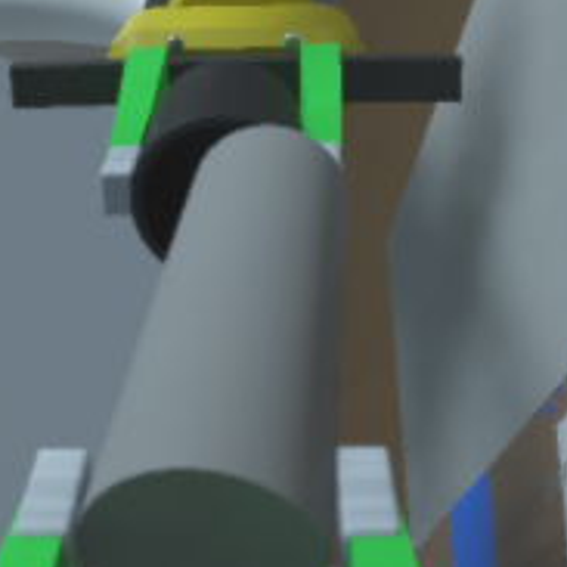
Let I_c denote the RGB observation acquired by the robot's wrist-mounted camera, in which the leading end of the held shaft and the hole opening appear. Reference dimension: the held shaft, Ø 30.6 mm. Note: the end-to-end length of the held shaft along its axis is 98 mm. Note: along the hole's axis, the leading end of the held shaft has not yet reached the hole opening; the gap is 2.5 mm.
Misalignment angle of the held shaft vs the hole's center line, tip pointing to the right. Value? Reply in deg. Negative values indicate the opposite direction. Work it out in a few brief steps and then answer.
Tip at (271,198)
50 mm back along its center line: (243,340)
If it were straight, that would be at (272,314)
The difference has a component of 26.5 px to the left
At about 6.51 px/mm, that's 26.5 / 6.51 = 4.1 mm
Its tail end leans asin(4.1 / 50) = 5° that way, so its tip points to the right
Answer: 5
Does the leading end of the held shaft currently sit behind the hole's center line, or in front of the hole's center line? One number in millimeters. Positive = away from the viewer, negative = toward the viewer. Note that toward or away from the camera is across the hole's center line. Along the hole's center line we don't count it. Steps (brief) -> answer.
Tip at (271,198), hole at (219,202)
Gap along the axis ≈ 2.5 mm
Pushed straight in, it lands at (271,193)
Its miss has a component of 11.3 px toward the viewer
Scale that way ≈ 4.7 px/mm
Offset = 11.3 / 4.7 = 2.4 mm
Answer: -2.4
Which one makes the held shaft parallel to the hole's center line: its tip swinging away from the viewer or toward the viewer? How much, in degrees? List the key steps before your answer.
If it were straight, the held shaft would be seen about 21° from end-on
It's seen about 27° from end-on
Its tail end leans 27 - 21 = 6° away from the viewer, so its tip points toward the viewer
Answer: Away, 6 degrees
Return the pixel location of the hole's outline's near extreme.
(223,126)
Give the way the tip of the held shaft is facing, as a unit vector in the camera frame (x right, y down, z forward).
[0.09, -0.49, 0.86]
